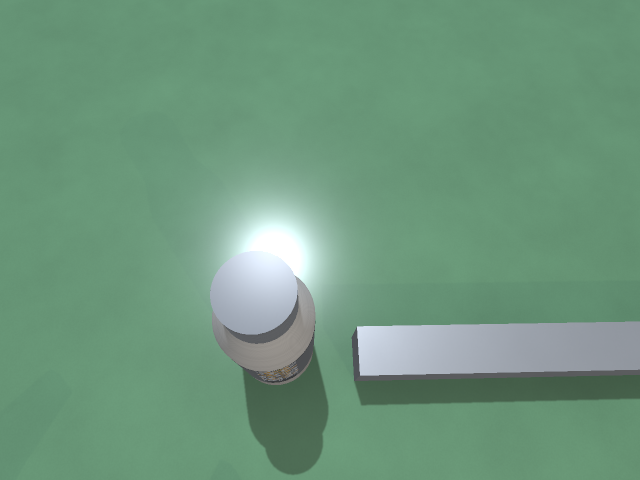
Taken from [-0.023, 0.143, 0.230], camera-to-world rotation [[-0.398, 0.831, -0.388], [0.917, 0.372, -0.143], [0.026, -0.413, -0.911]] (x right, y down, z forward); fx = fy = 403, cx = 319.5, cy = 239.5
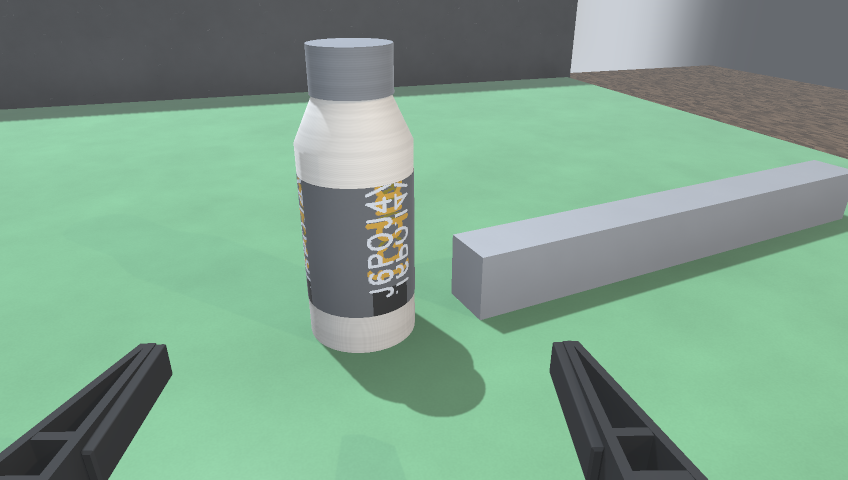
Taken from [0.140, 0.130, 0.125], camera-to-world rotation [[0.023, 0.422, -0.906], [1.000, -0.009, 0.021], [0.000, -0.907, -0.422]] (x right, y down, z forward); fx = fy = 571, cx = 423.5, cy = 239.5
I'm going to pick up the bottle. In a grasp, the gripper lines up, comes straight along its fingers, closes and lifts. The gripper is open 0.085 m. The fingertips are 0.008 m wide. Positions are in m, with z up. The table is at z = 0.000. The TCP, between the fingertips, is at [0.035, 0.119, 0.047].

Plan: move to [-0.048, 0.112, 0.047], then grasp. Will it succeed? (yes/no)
yes

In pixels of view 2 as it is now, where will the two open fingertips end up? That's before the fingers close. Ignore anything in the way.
[240, 215] and [480, 214]
